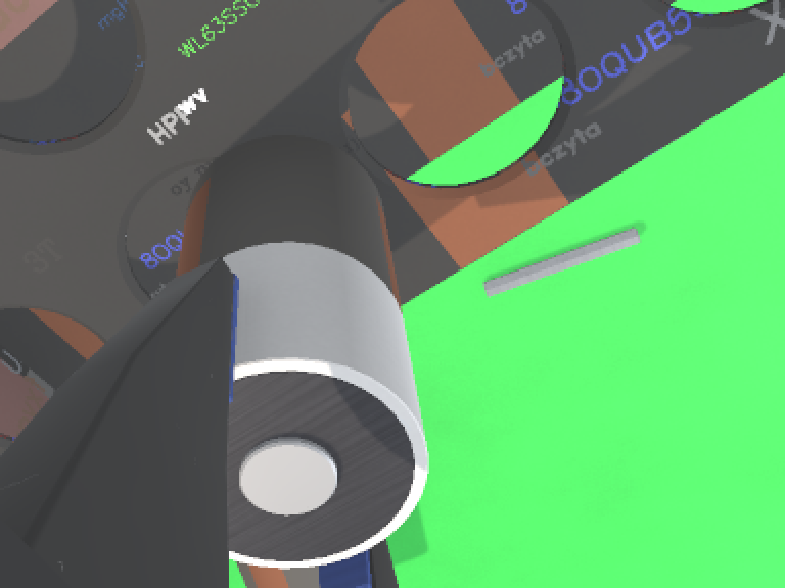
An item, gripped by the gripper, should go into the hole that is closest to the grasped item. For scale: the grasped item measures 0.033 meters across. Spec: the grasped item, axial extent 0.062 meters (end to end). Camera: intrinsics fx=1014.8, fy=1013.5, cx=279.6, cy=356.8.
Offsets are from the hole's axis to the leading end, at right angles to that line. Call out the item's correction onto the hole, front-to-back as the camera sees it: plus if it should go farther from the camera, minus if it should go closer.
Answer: +6.0 mm
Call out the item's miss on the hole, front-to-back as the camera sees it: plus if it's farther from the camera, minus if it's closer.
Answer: -6.0 mm
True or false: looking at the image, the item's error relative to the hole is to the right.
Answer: True
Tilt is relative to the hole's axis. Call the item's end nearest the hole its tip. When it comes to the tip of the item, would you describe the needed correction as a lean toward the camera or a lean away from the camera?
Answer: Toward
